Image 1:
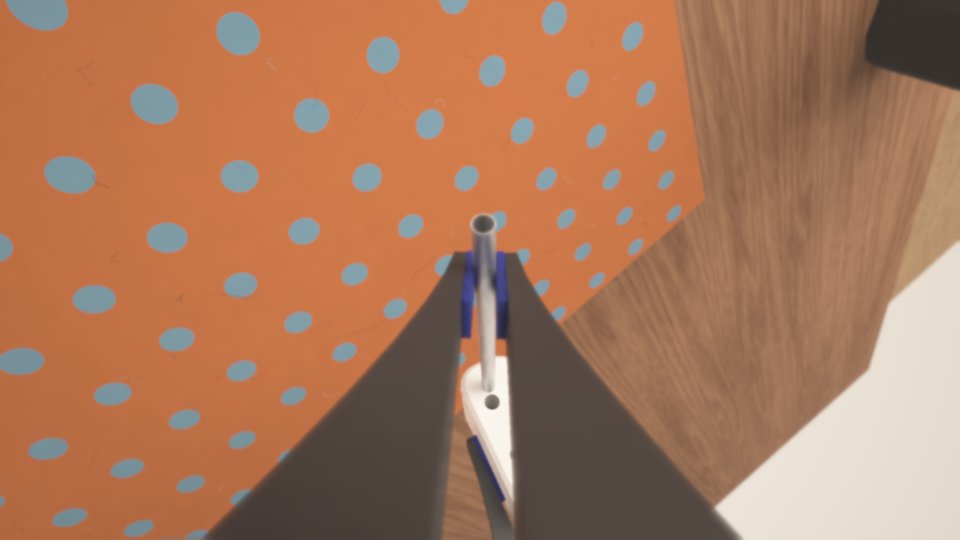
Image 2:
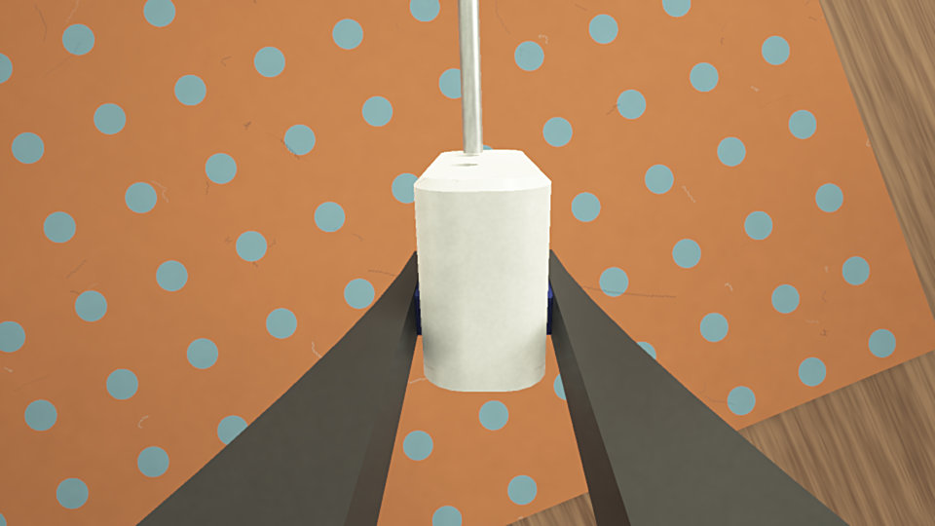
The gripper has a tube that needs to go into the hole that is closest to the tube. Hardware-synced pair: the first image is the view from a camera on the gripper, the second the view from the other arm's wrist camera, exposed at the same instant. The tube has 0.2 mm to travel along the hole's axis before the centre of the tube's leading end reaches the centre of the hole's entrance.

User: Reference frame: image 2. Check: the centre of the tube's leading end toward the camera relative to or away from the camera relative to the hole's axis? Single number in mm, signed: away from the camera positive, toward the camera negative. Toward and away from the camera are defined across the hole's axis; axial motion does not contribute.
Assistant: 4.9
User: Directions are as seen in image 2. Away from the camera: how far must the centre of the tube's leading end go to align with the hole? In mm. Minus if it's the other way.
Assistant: -4.9
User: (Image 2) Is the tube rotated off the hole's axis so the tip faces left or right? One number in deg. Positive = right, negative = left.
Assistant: 1
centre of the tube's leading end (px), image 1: (488, 386)
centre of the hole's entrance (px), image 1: (492, 402)
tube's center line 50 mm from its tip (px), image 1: (486, 320)
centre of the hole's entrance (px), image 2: (467, 155)
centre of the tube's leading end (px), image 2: (473, 152)
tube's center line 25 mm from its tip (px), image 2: (468, 24)
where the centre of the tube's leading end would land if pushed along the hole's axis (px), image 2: (473, 153)
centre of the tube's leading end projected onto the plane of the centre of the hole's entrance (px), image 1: (488, 386)
